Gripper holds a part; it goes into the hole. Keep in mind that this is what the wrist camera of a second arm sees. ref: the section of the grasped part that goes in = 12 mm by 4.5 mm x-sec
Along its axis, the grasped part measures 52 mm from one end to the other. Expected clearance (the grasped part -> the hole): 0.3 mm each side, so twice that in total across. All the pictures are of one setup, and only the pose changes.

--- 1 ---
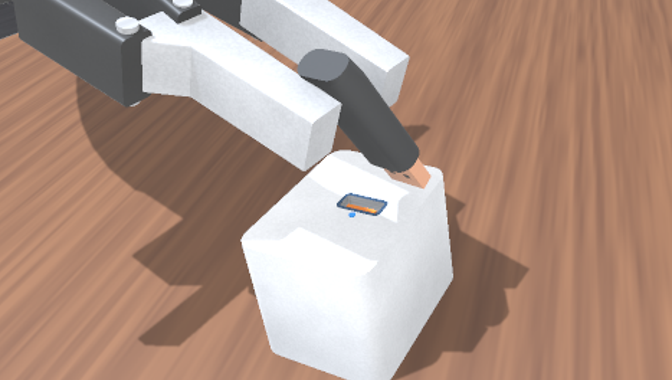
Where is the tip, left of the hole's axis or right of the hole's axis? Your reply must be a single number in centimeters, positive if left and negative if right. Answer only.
-1.51
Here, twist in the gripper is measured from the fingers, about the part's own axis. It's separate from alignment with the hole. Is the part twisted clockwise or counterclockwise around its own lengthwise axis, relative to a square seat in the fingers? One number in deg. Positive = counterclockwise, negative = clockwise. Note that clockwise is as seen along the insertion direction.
-3
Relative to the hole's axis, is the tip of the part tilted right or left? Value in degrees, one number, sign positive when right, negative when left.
20
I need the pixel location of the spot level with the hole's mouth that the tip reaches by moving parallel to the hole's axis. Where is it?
(414, 202)

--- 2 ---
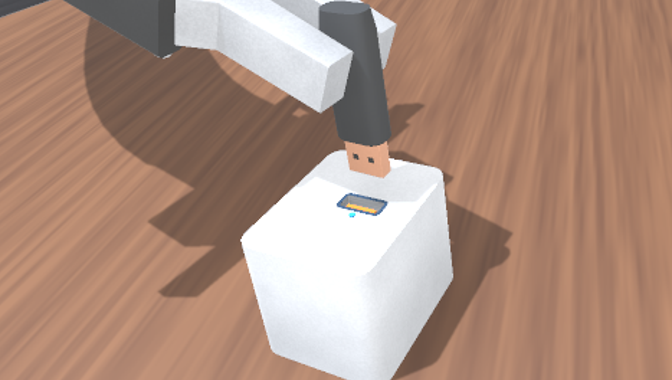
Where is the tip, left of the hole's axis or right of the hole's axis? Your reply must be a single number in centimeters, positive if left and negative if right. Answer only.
-0.39
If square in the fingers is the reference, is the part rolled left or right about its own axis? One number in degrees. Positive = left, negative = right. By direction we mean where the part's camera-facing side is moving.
-3
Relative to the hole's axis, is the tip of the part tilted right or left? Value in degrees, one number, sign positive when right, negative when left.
0
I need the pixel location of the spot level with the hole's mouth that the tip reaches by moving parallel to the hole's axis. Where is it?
(373, 190)

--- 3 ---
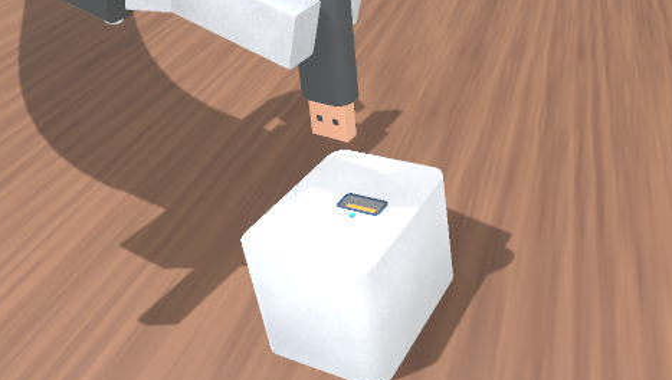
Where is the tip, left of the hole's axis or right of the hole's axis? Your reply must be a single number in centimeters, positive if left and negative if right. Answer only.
0.42
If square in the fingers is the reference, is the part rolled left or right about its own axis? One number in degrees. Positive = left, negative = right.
1
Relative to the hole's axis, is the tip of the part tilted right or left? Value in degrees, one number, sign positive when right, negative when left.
-4
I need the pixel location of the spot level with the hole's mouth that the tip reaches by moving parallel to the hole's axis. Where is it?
(346, 202)
